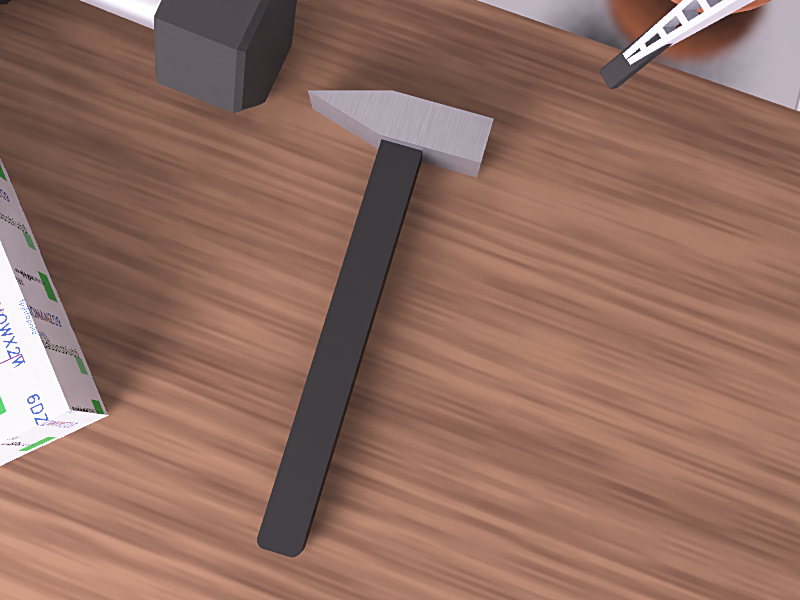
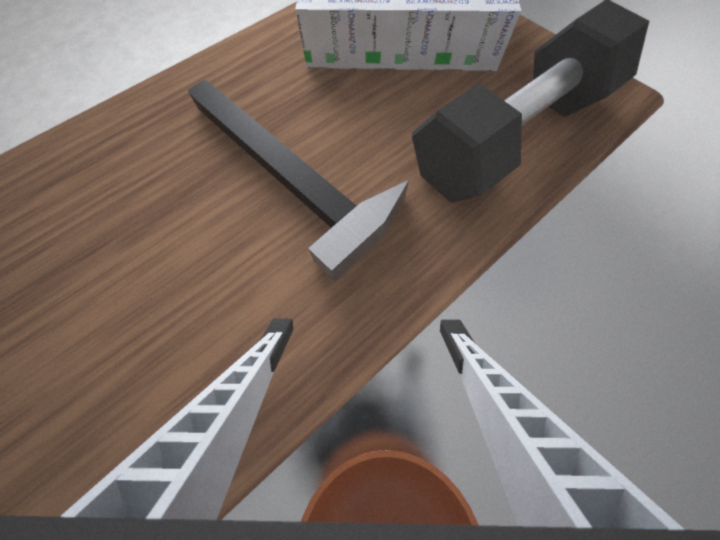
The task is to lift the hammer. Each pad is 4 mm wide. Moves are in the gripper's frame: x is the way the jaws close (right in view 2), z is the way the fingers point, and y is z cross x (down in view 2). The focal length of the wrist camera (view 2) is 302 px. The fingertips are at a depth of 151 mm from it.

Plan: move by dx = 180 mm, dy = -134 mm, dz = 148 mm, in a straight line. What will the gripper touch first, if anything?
The dumbbell

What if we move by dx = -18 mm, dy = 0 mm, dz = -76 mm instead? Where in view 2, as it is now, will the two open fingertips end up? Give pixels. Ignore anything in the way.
[159, 465] and [437, 470]

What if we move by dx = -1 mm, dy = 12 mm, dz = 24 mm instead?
[301, 323] and [426, 323]

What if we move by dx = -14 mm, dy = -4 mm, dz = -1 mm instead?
[263, 318] and [412, 319]

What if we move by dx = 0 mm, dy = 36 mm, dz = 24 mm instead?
[306, 357] and [425, 358]

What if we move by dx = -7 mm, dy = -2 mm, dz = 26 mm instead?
[291, 299] and [417, 300]

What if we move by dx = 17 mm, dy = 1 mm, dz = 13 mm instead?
[329, 315] and [465, 315]

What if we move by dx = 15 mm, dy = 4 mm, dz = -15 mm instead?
[318, 348] and [480, 350]
